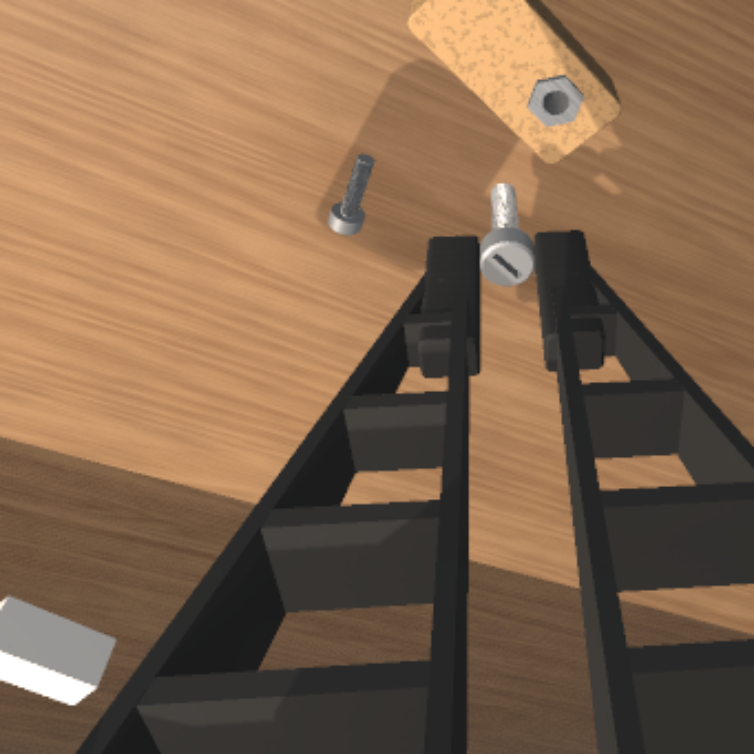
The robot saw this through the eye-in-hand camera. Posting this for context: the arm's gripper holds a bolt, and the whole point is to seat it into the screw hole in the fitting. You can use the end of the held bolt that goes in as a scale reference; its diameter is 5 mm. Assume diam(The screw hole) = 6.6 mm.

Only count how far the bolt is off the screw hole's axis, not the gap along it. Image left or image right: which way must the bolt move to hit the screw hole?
Image right
